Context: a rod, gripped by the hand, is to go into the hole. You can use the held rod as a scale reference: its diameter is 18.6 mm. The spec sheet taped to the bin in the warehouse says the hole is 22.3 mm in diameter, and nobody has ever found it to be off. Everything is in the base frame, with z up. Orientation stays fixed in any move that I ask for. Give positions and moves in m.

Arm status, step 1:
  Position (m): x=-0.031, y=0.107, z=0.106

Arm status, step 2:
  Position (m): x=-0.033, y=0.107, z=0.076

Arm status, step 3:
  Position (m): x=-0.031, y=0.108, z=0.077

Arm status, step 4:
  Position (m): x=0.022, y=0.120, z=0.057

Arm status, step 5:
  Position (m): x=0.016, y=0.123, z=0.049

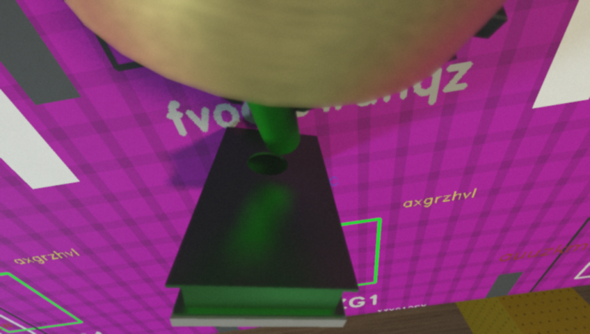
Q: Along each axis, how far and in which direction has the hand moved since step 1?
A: x=0.047, y=0.016, z=-0.057

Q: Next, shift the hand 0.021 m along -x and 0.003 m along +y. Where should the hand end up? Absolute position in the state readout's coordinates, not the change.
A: x=-0.005, y=0.126, z=0.049
